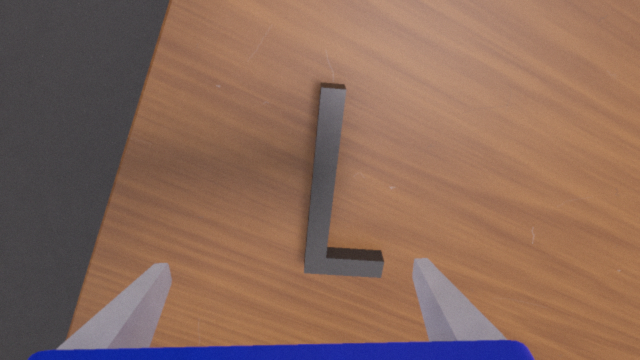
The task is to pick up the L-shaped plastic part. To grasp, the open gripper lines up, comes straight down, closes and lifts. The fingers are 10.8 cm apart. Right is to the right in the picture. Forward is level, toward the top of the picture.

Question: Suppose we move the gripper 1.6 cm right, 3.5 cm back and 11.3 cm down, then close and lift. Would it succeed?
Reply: Yes

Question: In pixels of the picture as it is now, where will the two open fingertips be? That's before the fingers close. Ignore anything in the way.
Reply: (247, 210) and (394, 208)

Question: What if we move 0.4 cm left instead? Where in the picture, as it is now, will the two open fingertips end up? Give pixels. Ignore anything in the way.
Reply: (161, 272) and (404, 267)

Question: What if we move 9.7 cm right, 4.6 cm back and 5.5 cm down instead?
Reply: (368, 272) and (541, 269)

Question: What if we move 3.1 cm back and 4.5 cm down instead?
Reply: (203, 265) and (390, 261)

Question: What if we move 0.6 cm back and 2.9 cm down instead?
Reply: (189, 245) and (399, 241)
